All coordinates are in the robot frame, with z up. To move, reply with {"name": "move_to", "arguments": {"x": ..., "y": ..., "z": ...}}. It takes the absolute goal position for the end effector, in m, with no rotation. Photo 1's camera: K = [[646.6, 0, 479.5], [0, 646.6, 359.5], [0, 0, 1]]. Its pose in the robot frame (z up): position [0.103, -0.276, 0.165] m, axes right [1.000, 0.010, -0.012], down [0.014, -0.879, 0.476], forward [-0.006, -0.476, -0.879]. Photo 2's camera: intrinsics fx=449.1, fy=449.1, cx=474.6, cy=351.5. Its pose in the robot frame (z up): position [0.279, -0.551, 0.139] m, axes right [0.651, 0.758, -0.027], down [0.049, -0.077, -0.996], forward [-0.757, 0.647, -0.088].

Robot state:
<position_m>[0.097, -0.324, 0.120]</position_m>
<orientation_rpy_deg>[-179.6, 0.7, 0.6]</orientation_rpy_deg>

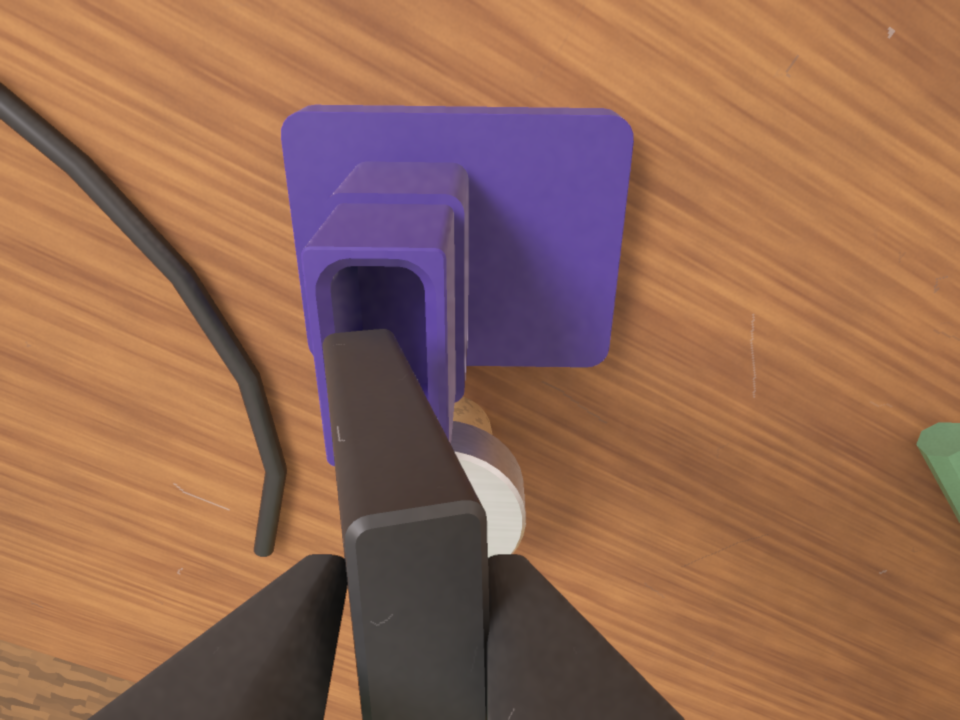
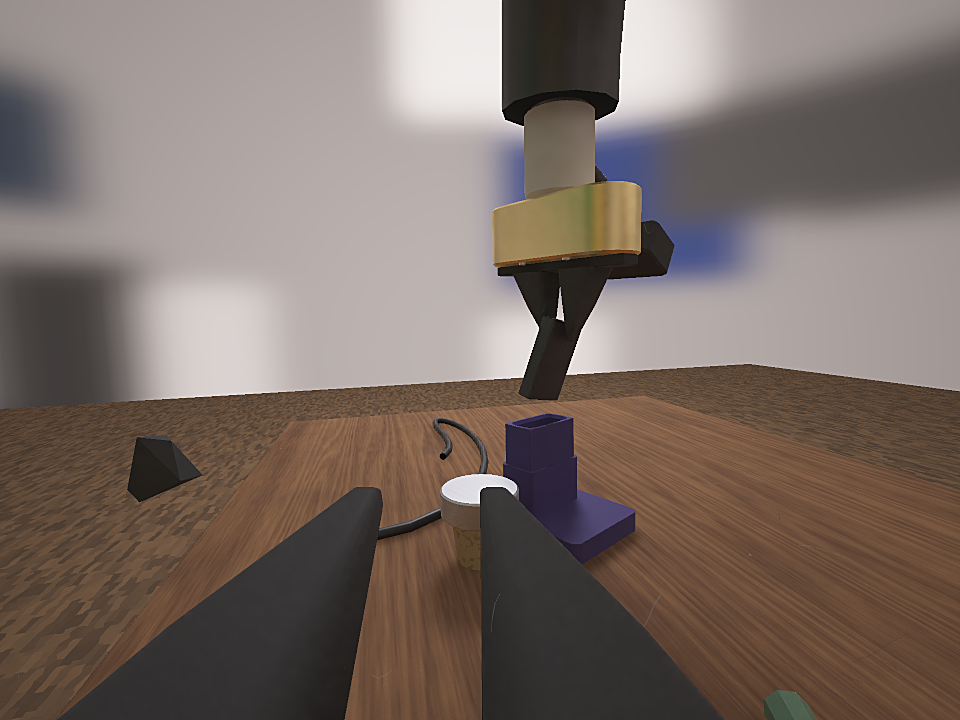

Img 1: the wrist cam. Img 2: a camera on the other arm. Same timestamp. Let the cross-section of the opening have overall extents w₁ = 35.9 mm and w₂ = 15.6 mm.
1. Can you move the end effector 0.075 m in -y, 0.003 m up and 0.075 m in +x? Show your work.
Now at [0.097, -0.324, 0.120]
Move by [0.075, -0.075, 0.003]
x: 0.097 + 0.075 = 0.172
y: -0.324 - 0.075 = -0.399
z: 0.120 + 0.003 = 0.123
Final answer: {"name": "move_to", "arguments": {"x": 0.172, "y": -0.399, "z": 0.123}}
